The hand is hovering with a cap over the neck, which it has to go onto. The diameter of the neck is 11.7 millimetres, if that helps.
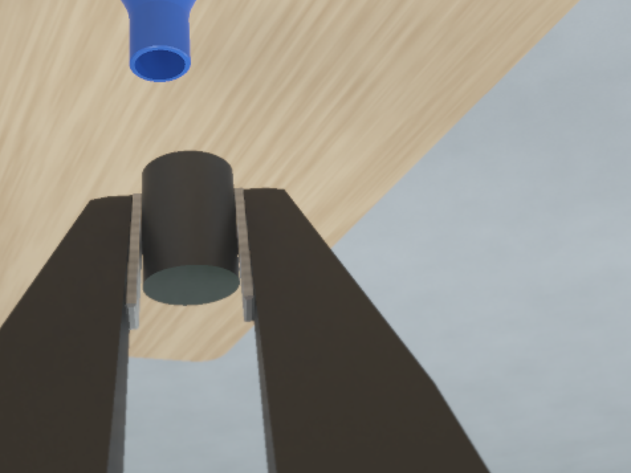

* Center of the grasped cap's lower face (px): (187, 173)
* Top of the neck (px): (160, 65)
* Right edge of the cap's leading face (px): (232, 171)
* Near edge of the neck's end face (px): (159, 46)
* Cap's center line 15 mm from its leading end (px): (190, 249)
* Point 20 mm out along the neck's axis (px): (161, 154)
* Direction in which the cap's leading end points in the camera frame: [-0.09, -0.82, 0.56]
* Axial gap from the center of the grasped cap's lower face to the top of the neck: 23.8 mm
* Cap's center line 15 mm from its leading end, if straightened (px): (190, 249)
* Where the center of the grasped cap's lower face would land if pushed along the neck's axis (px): (183, 66)
